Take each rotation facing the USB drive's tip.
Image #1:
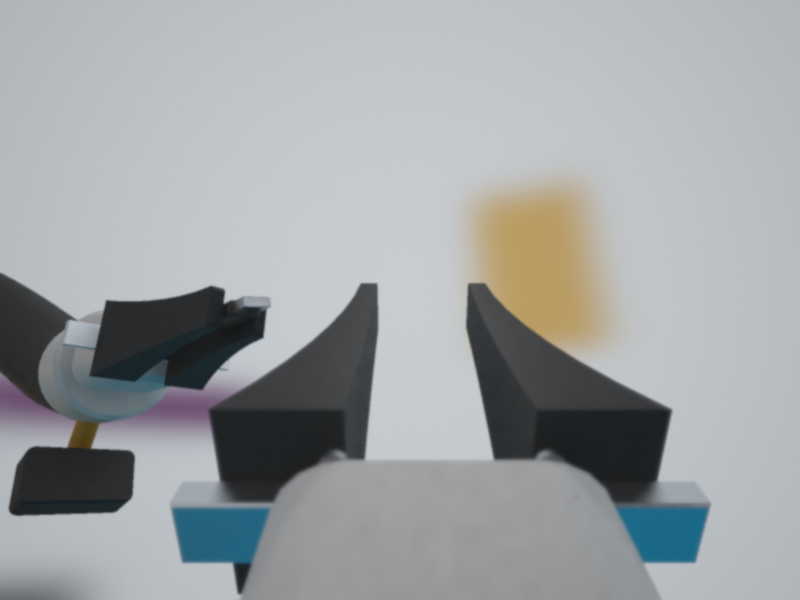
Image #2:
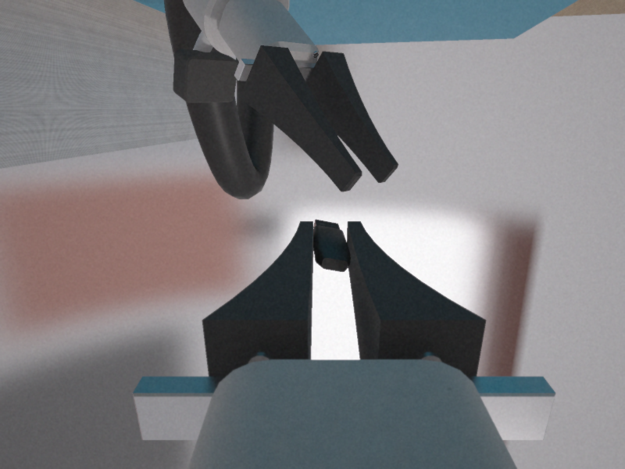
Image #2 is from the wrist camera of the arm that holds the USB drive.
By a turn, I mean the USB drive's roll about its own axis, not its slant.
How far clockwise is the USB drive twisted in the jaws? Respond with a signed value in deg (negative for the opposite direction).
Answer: -12.1

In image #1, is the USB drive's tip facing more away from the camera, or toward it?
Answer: toward
